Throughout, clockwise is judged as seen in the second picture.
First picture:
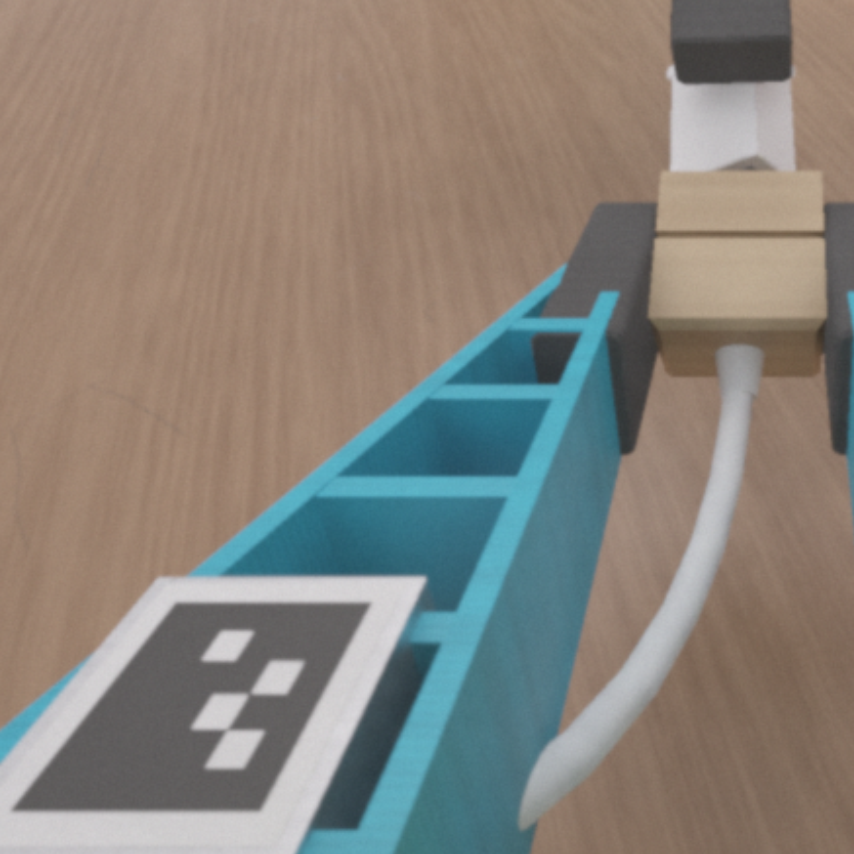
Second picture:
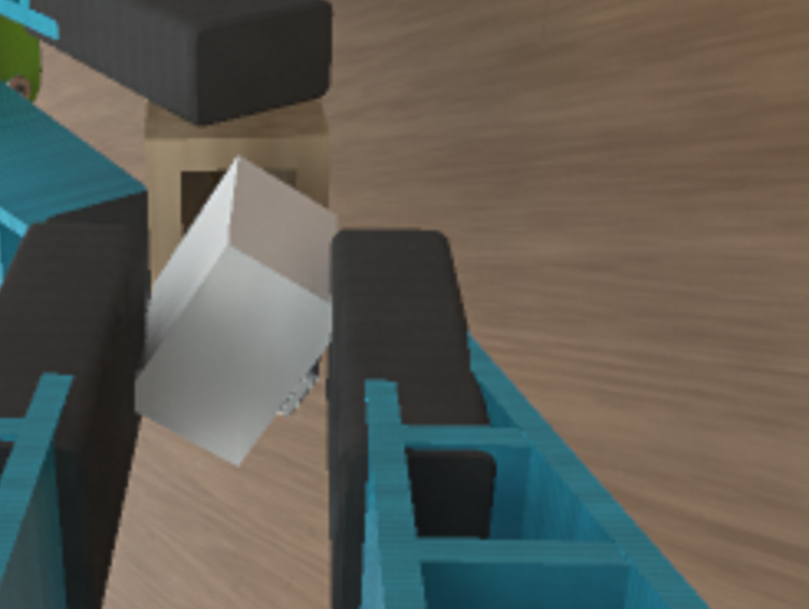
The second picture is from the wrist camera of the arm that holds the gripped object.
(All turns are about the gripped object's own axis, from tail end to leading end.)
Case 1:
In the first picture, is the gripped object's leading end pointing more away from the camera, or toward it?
toward

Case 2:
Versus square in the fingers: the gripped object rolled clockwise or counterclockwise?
clockwise
